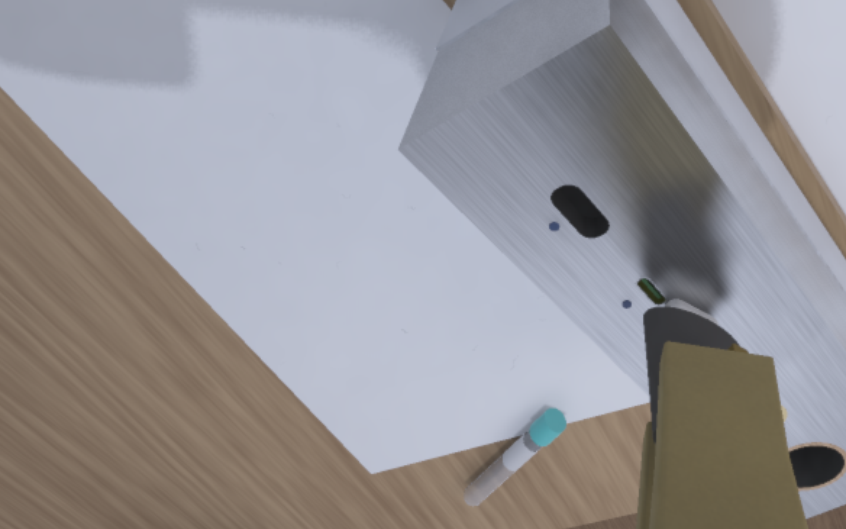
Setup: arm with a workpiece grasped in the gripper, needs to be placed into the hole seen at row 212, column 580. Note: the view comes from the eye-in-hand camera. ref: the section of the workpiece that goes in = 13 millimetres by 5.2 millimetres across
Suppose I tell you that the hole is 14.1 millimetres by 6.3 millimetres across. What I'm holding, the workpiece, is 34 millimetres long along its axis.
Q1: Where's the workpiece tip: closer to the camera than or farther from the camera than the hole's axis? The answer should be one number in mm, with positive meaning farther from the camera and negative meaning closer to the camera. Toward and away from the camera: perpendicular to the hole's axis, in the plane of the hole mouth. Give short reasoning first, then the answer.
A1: Tip at [690, 316], hole at [580, 212]
Gap along the axis ≈ 1.4 mm
Pushed straight in, it lands at [689, 311]
Its miss has a component of 106.2 px farther from the camera
Scale that way ≈ 3.71 px/mm
Offset = 106.2 / 3.71 = 28.6 mm
=> 28.6

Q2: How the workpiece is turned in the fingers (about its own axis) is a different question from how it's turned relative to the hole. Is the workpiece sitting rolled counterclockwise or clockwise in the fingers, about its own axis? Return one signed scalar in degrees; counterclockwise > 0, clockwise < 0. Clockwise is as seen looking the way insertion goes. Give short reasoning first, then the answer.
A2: Across its tip, its midline runs from [666, 304] to [714, 329]
Square in the fingers, that would run from [660, 314] to [719, 318]
So it's rolled about 27° clockwise
=> -27

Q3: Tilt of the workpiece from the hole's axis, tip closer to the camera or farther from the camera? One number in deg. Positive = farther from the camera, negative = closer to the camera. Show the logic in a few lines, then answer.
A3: Tip at [690, 316]
10 mm back along its center line: [696, 351]
If it were straight, that would be at [695, 357]
The difference has a component of 4.6 px closer to the camera
At about 3.42 px/mm, that's 4.6 / 3.42 = 1.3 mm
Its back end leans asin(1.3 / 10) = 7° that way, so its tip points farther from the camera
=> 7

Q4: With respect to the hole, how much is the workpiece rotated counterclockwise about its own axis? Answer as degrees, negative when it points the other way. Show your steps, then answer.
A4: Across its tip, its midline runs from [666, 304] to [714, 329]
Matched to the hole, that would run from [674, 297] to [705, 336]
So it's rolled about 23° counterclockwise
=> 23
